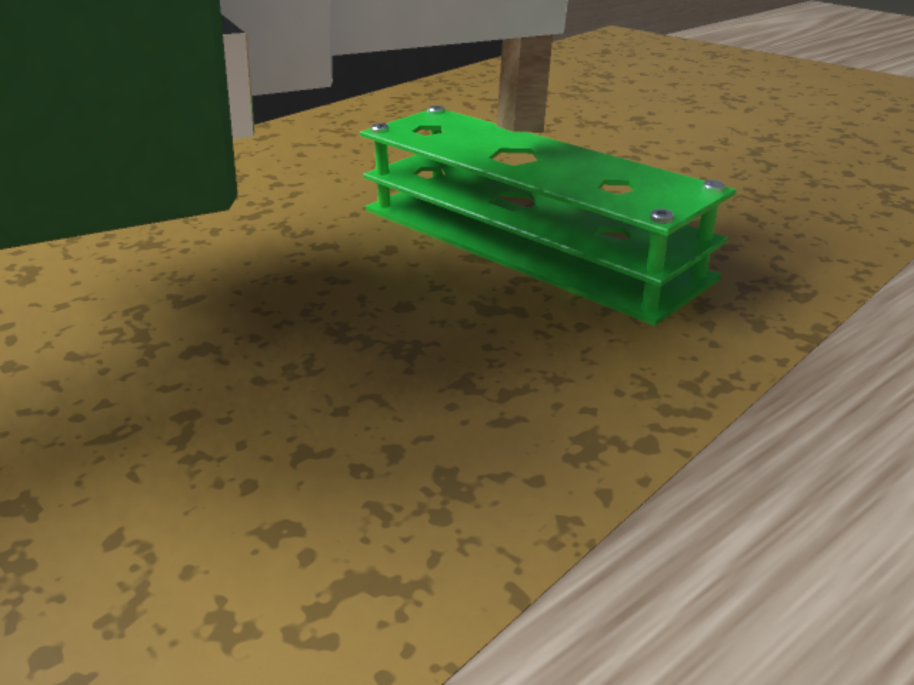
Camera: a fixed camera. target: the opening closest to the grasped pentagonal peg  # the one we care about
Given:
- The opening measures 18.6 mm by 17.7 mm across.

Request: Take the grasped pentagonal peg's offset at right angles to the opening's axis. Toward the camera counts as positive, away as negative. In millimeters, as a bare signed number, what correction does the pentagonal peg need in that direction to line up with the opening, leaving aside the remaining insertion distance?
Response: 3.6

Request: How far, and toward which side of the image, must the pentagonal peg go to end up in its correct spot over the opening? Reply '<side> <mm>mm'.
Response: left 2.3mm

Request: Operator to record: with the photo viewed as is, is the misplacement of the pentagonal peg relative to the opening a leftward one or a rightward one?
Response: Rightward

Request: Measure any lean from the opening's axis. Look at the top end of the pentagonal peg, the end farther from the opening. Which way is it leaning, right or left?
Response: Right

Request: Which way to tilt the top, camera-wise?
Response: Toward the camera.

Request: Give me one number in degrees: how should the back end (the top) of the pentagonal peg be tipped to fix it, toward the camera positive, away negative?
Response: +8°
